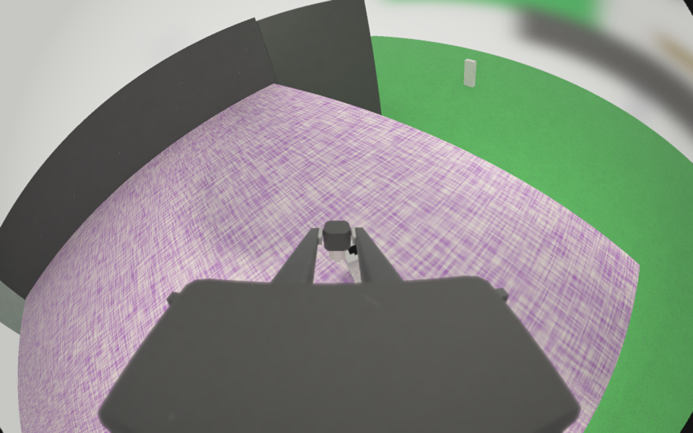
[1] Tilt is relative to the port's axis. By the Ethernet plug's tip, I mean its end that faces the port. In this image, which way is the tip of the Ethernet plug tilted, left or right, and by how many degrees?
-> Left, 11 degrees

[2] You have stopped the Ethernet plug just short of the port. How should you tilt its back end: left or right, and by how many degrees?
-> Left, 11°

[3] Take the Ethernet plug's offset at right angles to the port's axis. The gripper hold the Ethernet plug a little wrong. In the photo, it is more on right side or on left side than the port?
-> Left side

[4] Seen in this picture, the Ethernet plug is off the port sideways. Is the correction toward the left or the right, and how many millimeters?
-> Toward the right, 14.9 mm

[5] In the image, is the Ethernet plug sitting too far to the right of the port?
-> No

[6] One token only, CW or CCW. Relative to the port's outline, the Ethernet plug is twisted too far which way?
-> CW

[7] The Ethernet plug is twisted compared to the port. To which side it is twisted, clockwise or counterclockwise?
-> Clockwise

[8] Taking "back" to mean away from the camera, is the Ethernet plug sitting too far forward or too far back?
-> too far forward

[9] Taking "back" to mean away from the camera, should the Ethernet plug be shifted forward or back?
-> back
